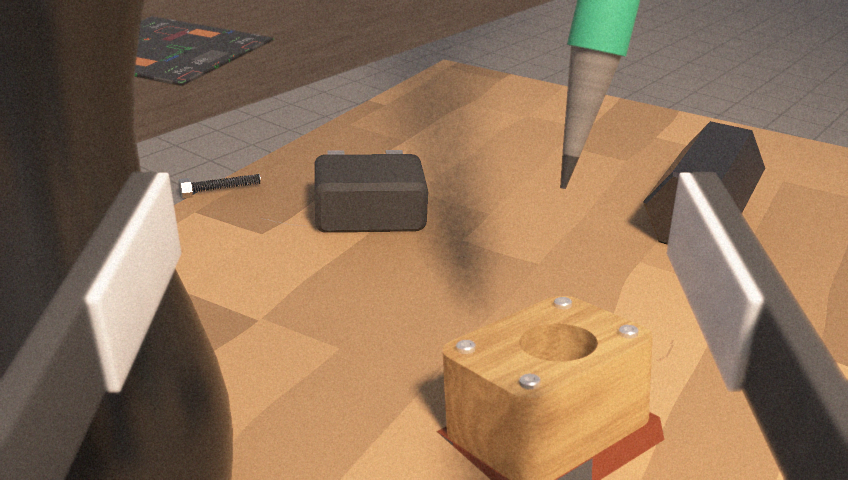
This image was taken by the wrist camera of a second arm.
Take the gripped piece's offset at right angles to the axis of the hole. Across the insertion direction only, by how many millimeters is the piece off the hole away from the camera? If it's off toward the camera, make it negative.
+3 mm
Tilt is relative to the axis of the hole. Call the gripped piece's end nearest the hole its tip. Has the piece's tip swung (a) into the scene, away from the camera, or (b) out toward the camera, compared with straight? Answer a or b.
b
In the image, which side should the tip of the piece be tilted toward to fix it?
Right
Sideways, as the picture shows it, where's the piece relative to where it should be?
Too far right
